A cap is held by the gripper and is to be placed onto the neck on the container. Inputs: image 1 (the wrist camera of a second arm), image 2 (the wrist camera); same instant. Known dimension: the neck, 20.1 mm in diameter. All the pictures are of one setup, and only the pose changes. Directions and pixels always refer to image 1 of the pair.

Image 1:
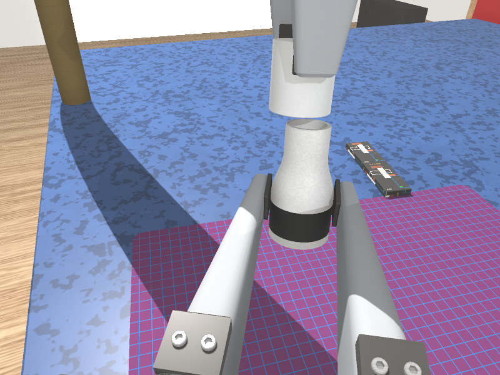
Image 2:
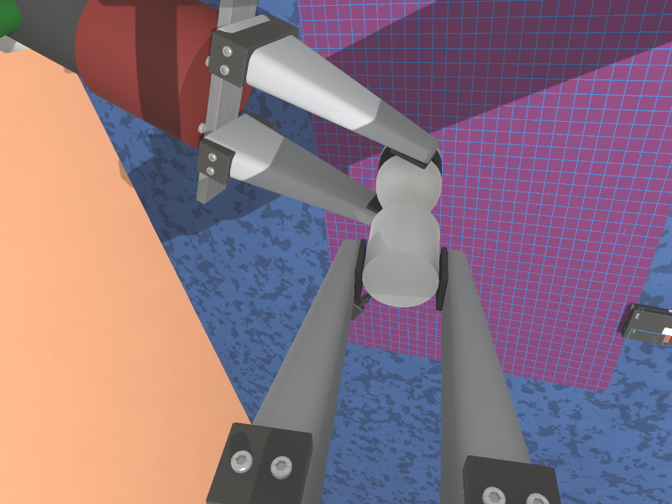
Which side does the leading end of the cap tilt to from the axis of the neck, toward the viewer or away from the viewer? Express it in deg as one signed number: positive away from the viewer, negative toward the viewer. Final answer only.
0
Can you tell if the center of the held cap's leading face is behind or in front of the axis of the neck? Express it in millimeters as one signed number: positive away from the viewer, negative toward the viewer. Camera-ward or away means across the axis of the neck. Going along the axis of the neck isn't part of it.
-1.3
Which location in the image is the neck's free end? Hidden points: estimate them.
(308, 124)
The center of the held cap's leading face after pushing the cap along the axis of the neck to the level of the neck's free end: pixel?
(298, 124)

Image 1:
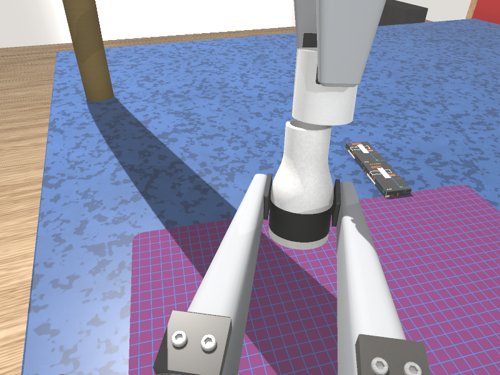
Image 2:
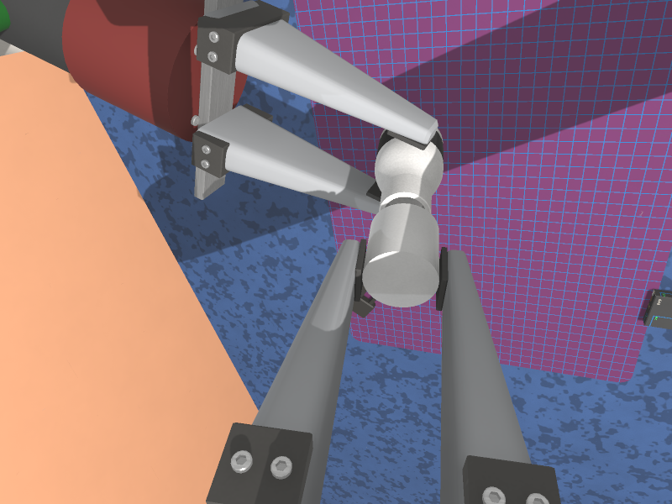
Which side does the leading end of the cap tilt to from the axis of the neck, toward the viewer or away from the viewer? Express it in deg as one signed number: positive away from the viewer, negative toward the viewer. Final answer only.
0
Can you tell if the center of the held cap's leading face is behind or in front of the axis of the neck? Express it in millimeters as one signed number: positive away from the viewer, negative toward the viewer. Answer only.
2.0
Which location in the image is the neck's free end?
(308, 124)
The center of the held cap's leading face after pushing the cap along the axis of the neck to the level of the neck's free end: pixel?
(321, 123)

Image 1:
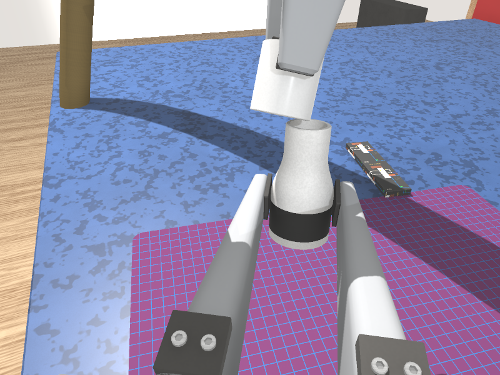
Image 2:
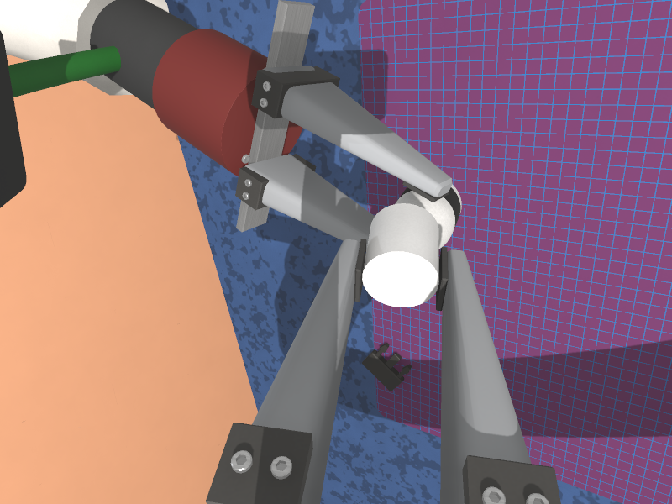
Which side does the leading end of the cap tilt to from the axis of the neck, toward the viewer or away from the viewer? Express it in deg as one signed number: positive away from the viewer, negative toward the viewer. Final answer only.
-15
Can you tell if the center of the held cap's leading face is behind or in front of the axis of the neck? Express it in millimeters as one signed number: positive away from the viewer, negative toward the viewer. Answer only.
-2.8
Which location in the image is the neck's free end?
(308, 124)
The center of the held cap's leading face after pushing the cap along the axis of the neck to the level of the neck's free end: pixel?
(279, 123)

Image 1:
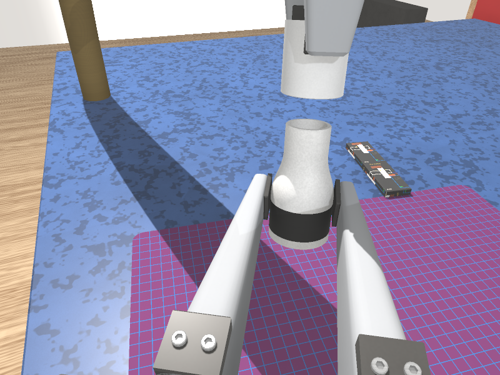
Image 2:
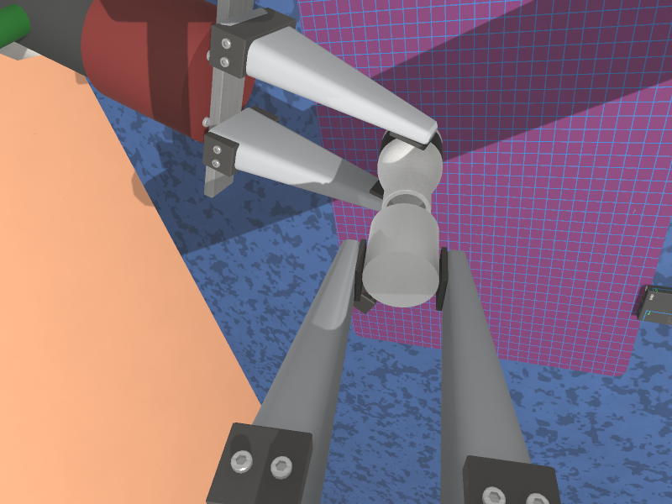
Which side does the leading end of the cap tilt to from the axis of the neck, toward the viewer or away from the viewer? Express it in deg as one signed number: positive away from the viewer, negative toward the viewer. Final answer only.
0
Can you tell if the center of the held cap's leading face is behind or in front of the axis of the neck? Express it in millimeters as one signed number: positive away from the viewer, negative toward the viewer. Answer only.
0.0
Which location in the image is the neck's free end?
(308, 124)
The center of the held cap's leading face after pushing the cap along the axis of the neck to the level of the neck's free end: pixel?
(308, 124)

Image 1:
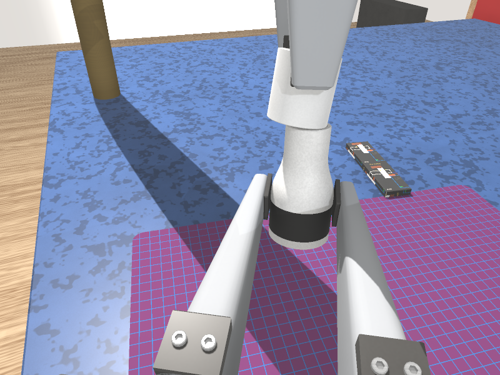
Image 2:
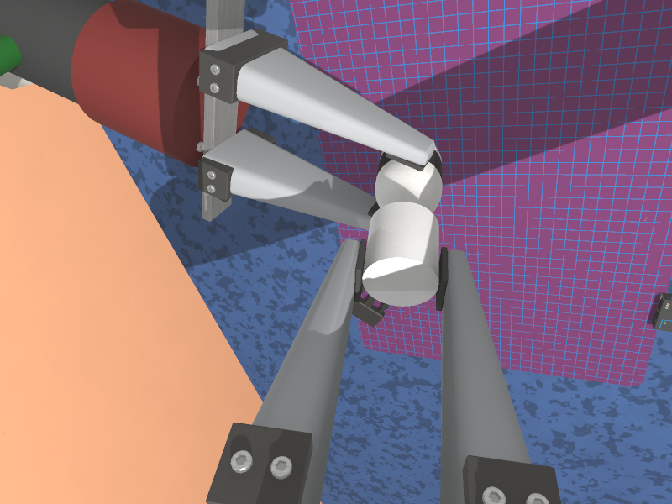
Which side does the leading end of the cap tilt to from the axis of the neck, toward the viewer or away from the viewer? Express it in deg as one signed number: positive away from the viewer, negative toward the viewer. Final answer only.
-2
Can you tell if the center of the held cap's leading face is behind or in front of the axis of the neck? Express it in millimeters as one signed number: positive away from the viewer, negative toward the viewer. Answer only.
-1.6
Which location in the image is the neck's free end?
(308, 124)
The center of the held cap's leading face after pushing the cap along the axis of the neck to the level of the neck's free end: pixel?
(296, 124)

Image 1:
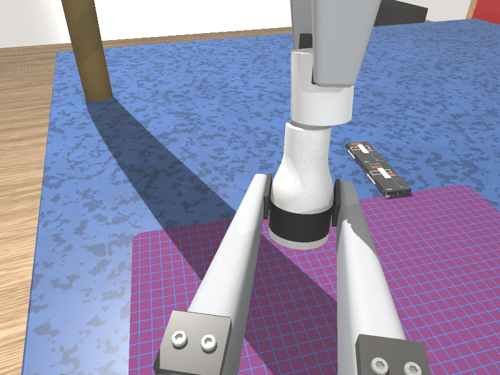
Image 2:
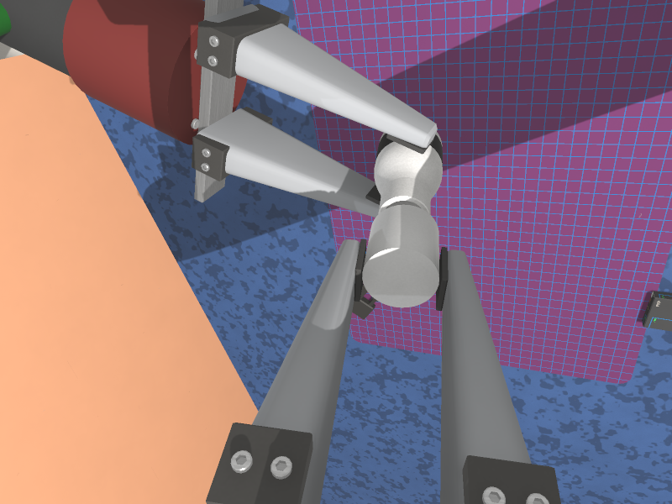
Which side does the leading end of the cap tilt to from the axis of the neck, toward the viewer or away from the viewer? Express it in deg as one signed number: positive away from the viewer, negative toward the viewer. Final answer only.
1
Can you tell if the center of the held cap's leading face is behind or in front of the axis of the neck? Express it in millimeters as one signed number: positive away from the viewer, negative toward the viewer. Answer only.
2.2
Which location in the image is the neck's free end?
(308, 124)
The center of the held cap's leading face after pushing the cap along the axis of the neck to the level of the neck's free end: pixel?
(320, 123)
